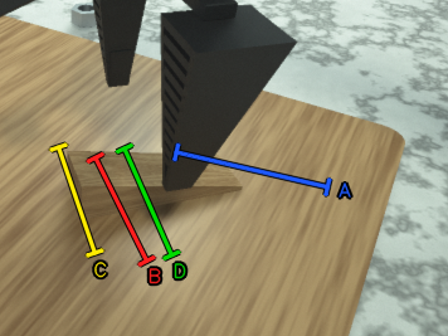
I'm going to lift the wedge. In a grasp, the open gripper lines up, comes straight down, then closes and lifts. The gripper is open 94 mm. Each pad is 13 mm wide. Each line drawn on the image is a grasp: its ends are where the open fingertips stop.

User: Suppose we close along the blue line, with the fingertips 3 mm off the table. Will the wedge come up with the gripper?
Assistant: No
